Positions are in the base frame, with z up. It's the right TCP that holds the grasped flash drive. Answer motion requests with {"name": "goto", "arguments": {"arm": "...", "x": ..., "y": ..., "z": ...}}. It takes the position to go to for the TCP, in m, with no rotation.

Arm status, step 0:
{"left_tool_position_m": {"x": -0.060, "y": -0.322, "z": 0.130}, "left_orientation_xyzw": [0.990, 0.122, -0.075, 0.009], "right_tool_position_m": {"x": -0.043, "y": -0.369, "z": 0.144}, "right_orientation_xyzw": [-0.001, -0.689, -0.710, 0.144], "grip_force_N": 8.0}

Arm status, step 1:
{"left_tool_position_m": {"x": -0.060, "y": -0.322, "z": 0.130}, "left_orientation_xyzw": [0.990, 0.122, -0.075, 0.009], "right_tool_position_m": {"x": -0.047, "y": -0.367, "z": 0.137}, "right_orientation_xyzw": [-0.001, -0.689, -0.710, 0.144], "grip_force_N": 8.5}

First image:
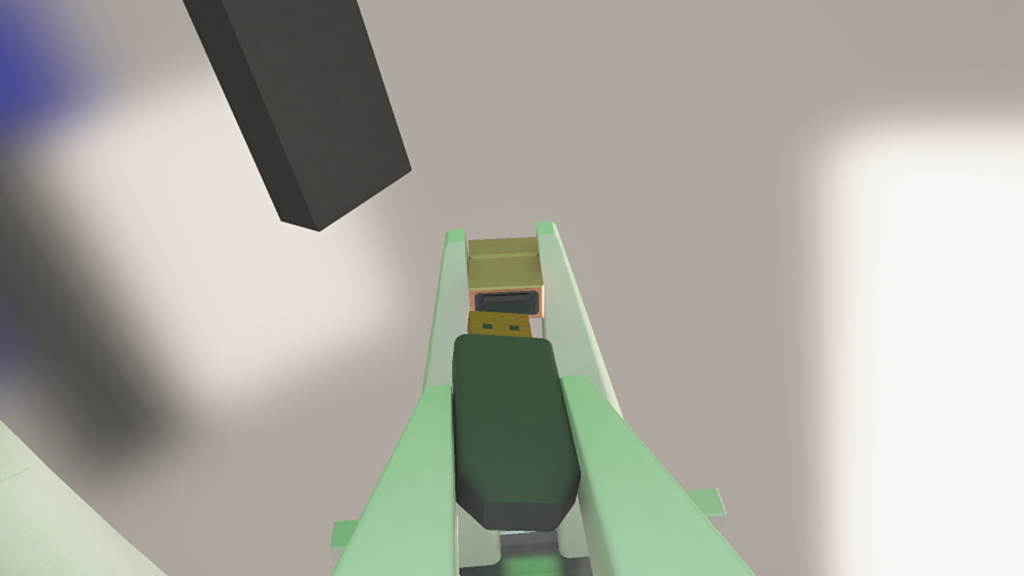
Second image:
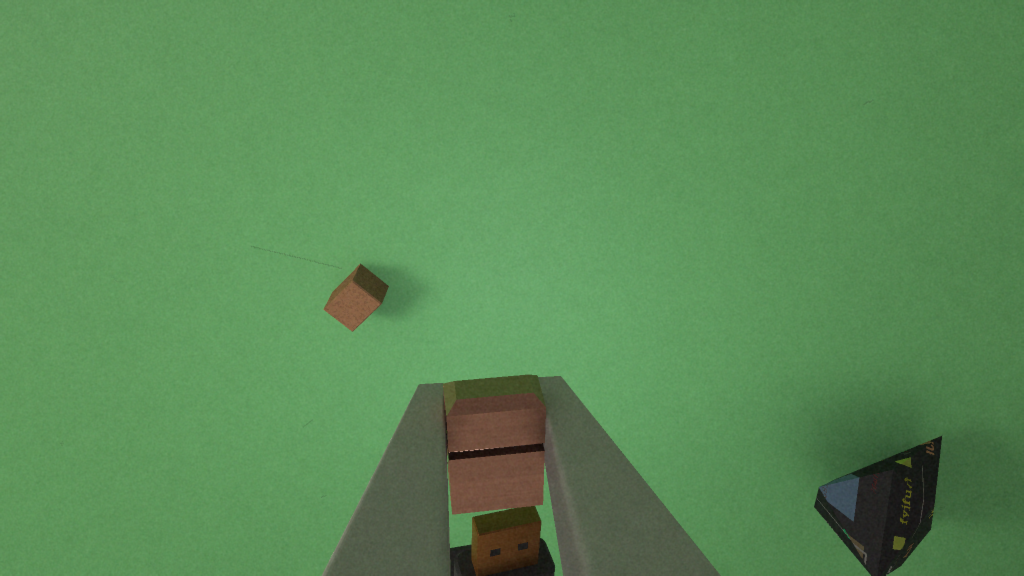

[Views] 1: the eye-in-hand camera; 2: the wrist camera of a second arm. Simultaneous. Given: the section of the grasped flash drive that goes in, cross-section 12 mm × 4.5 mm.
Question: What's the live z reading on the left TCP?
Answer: 0.130
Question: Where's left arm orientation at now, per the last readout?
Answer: [0.990, 0.122, -0.075, 0.009]
